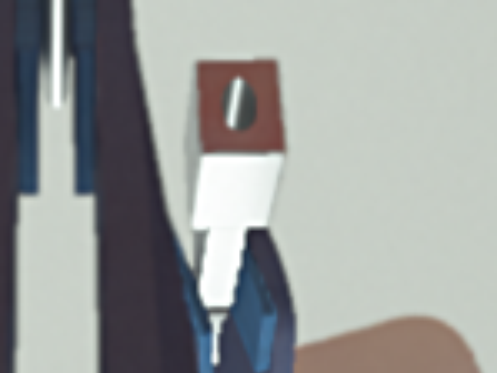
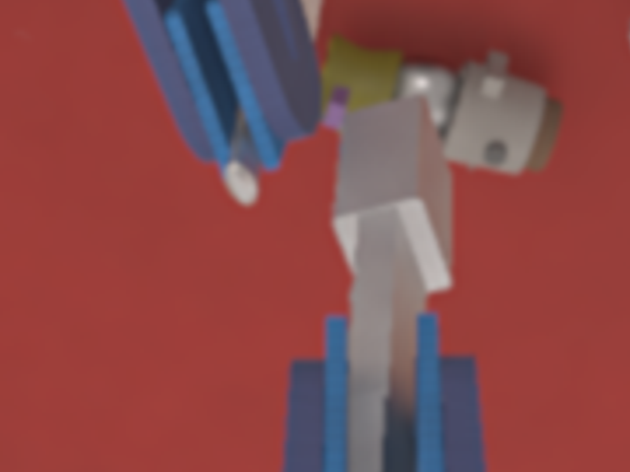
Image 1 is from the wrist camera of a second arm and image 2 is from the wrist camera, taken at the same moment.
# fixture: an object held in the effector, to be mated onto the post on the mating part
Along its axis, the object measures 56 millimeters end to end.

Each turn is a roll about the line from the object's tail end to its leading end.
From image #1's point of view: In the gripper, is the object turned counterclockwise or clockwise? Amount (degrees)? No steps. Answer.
16.4 deg clockwise
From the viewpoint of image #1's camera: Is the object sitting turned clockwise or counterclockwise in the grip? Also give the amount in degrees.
16.4 deg clockwise
